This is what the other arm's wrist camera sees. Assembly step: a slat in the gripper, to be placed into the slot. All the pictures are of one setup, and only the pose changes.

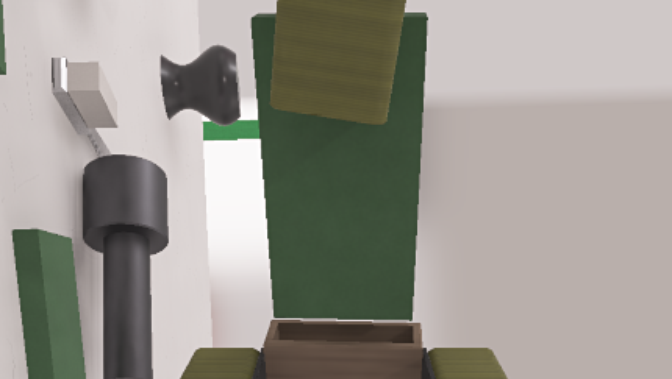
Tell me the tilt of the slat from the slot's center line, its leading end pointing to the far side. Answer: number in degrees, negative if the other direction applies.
0.0
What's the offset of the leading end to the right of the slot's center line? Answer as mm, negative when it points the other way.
0.0
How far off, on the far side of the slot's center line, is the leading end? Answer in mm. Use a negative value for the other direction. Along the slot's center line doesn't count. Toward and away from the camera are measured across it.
0.0
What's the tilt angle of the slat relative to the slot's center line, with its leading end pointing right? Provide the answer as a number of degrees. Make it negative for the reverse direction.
0.0

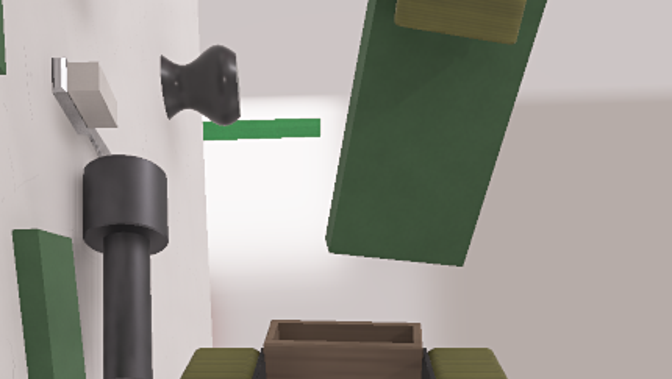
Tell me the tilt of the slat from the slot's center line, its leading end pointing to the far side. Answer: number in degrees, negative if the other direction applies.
1.4
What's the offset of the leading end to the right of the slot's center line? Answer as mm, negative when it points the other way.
9.5
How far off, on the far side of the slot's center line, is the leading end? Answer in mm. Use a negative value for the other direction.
5.1
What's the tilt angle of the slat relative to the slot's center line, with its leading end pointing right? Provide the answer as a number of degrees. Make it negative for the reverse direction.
-11.2

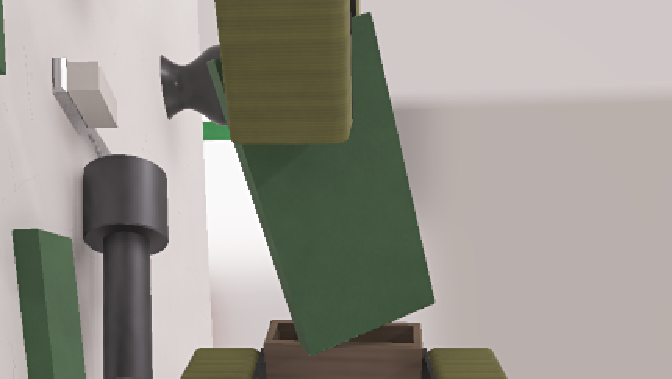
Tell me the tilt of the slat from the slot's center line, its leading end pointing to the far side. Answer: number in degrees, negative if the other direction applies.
-5.1
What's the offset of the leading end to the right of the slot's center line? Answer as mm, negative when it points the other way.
4.7
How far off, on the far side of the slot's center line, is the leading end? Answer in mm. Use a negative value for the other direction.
-2.6
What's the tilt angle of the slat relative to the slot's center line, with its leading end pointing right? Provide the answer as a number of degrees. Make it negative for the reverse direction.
14.6

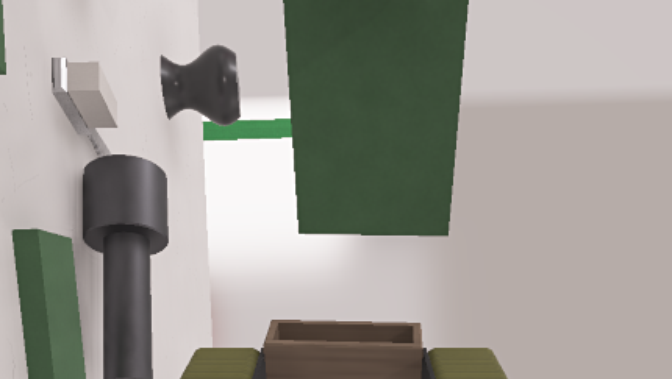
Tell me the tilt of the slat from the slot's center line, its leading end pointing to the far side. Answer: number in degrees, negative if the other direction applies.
4.8
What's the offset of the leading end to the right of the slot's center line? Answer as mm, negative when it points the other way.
5.5
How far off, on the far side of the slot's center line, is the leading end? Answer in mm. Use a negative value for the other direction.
-0.1
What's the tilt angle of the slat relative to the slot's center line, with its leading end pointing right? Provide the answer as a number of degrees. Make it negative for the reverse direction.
0.3

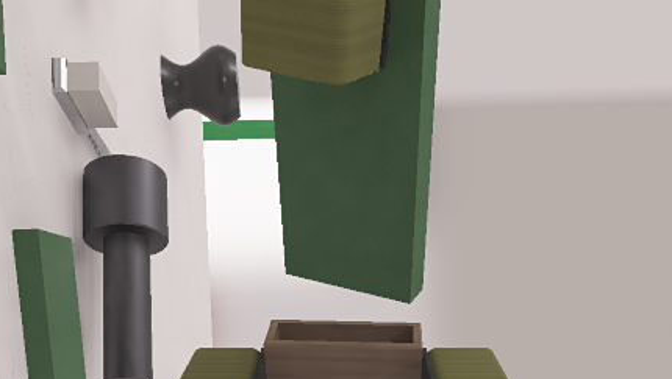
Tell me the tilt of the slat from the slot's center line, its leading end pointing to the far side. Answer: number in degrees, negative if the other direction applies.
3.2
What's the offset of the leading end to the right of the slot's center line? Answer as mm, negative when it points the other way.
1.7
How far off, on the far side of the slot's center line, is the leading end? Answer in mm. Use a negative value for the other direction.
1.8
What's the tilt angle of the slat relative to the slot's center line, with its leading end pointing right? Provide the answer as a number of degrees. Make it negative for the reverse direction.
0.2

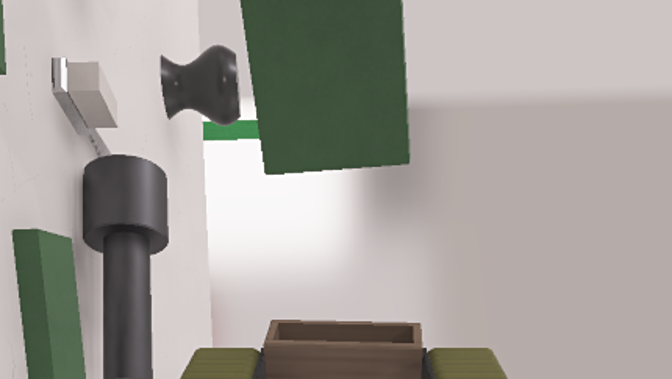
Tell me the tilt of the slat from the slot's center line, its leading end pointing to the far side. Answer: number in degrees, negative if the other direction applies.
-8.4
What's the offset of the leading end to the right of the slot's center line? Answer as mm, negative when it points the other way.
-0.6
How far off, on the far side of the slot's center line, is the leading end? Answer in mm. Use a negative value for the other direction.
8.7
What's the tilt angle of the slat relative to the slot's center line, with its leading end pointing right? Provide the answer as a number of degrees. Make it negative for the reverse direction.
4.8
